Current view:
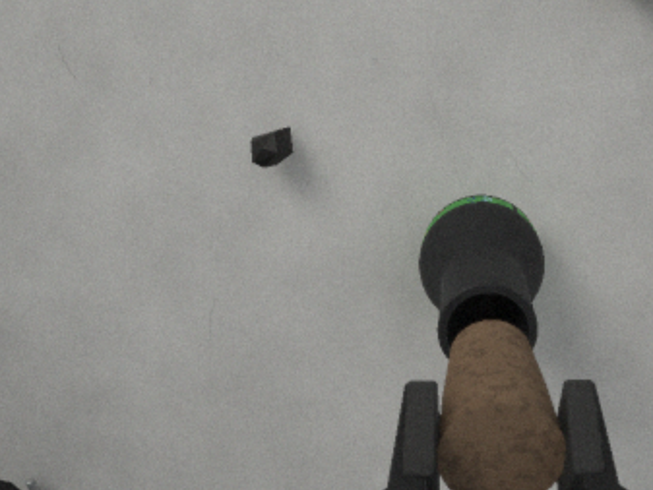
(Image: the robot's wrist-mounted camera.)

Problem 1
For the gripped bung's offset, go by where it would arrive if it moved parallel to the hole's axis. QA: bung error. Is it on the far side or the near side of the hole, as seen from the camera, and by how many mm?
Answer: Near side, 3.5 mm
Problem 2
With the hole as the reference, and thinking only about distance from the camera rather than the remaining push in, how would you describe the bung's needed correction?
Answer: Further from the camera
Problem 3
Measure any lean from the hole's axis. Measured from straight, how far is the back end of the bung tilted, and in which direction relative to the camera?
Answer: 3°, away from the camera
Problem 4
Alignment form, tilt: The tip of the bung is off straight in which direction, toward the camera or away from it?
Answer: The tip is off straight by 3° toward the camera.
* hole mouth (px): (487, 332)
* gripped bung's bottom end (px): (490, 357)
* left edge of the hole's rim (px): (446, 335)
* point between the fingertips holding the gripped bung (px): (498, 409)
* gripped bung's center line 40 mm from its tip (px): (501, 452)
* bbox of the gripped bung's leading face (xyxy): [449, 320, 531, 393]
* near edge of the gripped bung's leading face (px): (487, 320)
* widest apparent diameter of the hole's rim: 82 px
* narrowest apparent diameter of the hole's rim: 76 px
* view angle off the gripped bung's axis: 27°
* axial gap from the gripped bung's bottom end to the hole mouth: 26.3 mm
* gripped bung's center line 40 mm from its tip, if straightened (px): (498, 442)
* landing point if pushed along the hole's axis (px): (487, 320)
